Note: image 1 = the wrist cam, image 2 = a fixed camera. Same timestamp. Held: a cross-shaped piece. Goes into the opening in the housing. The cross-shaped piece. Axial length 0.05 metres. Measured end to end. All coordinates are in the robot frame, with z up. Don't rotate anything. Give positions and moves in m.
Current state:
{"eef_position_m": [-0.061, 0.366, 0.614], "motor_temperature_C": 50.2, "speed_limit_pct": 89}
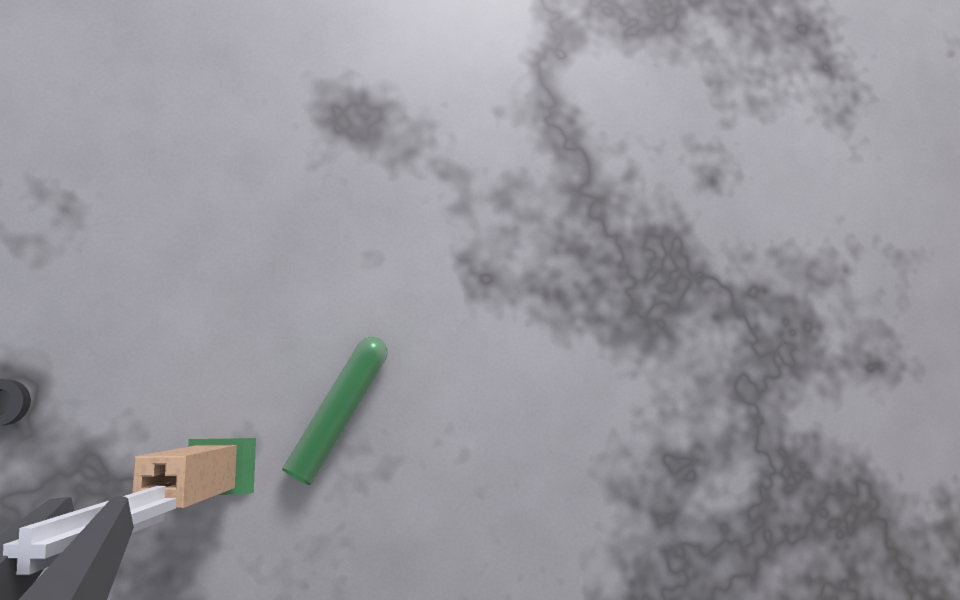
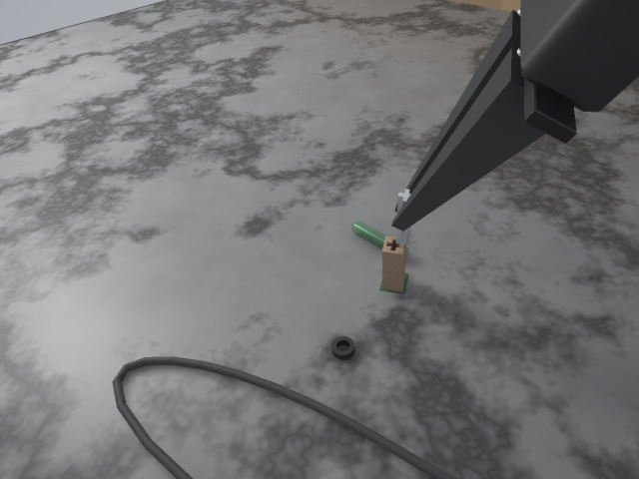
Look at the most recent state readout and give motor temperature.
50.2 C

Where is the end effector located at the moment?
[-0.061, 0.366, 0.614]
